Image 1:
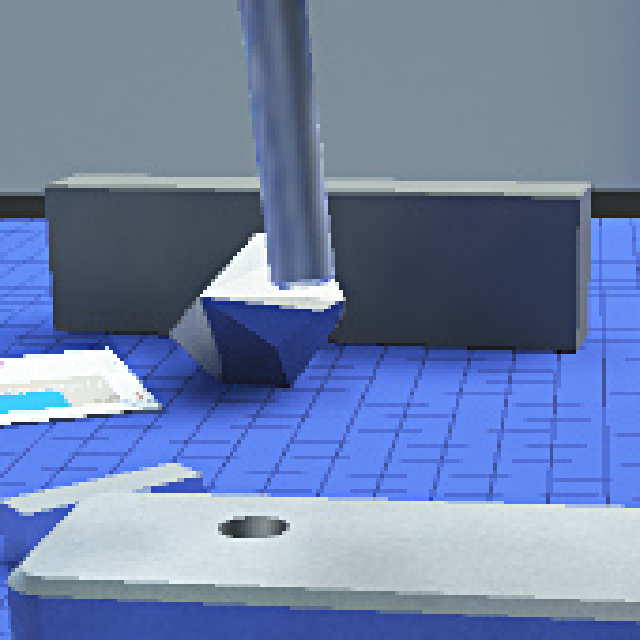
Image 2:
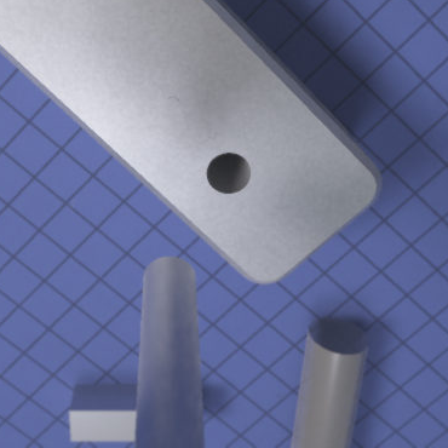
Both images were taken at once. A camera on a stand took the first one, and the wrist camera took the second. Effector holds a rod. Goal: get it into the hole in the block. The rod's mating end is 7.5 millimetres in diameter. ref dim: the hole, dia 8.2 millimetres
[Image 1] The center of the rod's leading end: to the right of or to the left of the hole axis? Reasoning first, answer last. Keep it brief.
Leading end at (303, 286), hole at (253, 527)
Gap along the axis ≈ 25.7 mm
Pushed straight in, it lands at (309, 499)
Its miss has a component of 56.4 px to the right
Scale that way ≈ 8.58 px/mm
Offset = 56.4 / 8.58 = 6.6 mm
=> right
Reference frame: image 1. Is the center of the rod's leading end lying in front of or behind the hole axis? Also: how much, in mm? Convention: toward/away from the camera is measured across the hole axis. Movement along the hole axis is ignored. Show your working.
Image 1: leading end at (303, 286), hole at (253, 527)
Image 2: leading end at (169, 273), hole at (228, 173)
Let g be the gap along the axis, d the offset away from image 1's camera, and s the offset to the right in image 1
s ≈ 6.6 mm
In image 1 it looks 27.5 mm out along the axis: 0.95 g + 0.32 d - 0.01 s = 27.5
In image 2 it looks -11.7 mm across the axis (right is positive): -0.73 d - 0.68 s = -11.7
Solving: g = 25.7 mm, d = 9.9 mm
=> 9.9 mm behind
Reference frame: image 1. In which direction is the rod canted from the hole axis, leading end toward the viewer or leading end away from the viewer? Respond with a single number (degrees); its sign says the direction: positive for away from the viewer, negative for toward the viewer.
-7
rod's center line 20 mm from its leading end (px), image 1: (284, 109)
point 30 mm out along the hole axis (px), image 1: (243, 266)
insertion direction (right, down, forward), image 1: [0.03, 0.95, 0.30]
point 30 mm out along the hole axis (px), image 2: (249, 261)
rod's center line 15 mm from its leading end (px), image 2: (169, 355)
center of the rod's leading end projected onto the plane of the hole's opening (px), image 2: (169, 196)
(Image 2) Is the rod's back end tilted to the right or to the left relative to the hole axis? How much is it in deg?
1° left
